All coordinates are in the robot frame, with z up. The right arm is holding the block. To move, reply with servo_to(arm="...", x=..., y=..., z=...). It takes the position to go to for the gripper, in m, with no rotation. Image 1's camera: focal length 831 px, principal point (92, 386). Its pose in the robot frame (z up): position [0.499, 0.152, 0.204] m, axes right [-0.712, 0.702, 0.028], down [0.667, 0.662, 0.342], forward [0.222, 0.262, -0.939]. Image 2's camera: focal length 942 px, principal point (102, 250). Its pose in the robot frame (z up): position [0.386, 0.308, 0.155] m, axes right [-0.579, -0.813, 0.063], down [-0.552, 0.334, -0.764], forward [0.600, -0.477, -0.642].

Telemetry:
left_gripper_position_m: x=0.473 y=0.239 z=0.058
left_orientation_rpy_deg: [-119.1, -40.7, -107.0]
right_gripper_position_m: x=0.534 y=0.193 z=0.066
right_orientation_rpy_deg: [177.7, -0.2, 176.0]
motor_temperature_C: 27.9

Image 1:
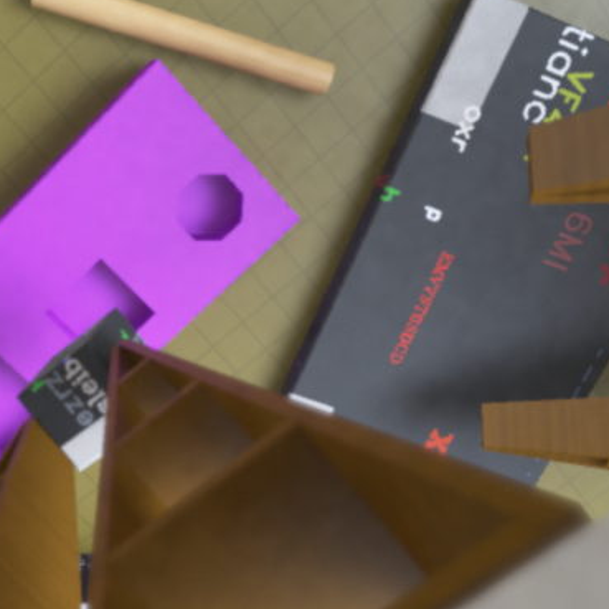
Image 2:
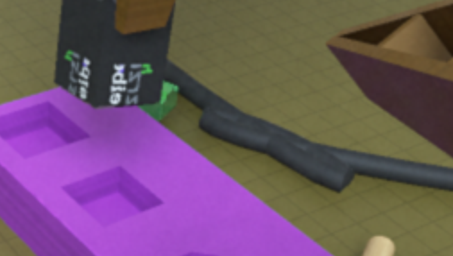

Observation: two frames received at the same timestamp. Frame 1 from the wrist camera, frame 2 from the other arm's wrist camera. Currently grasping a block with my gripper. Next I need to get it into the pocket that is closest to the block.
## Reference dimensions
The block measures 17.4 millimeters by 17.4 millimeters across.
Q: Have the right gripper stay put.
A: servo_to(arm="right", x=0.534, y=0.193, z=0.066)
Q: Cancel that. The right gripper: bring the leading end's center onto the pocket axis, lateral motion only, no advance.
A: servo_to(arm="right", x=0.533, y=0.190, z=0.066)
